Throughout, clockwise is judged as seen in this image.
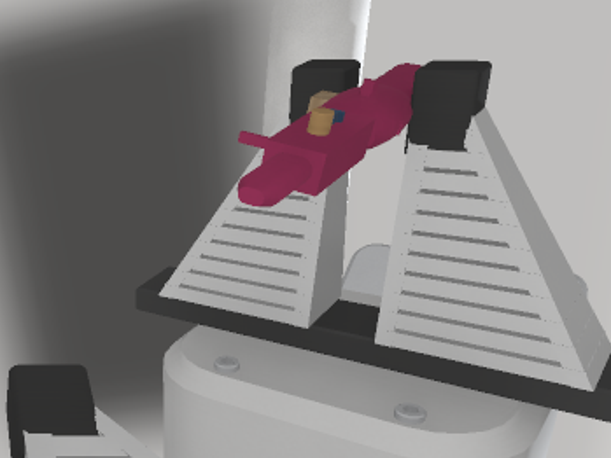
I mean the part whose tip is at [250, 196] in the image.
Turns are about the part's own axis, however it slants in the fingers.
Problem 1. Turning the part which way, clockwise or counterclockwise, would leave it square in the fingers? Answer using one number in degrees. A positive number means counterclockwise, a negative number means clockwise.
9.7

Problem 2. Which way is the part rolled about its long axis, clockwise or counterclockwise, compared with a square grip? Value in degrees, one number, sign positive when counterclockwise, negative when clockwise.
-9.7
